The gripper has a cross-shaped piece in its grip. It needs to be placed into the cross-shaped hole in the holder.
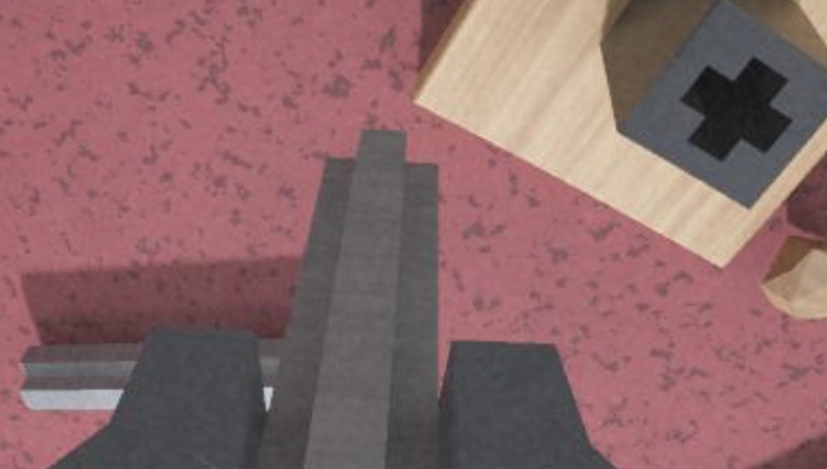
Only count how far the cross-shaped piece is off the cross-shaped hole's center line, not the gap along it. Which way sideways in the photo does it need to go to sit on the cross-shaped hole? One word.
right

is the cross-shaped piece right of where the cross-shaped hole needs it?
no

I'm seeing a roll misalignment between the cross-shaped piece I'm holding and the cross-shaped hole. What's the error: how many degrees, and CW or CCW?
25° CCW

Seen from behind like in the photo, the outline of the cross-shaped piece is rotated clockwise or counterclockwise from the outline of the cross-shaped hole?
counterclockwise

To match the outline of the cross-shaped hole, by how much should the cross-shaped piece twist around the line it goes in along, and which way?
Clockwise, 25°.

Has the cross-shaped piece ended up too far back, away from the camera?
Yes

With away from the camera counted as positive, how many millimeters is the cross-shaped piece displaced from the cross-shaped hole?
3.1 mm

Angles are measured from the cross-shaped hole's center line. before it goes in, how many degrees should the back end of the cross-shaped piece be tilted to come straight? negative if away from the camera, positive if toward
-5°

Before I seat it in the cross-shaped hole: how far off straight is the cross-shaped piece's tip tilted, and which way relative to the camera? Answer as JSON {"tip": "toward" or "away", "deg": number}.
{"tip": "away", "deg": 5}

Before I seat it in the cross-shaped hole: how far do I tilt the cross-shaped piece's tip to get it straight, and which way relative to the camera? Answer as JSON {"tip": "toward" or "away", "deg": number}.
{"tip": "toward", "deg": 5}

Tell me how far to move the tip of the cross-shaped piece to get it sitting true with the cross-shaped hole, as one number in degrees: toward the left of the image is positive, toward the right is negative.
-5°
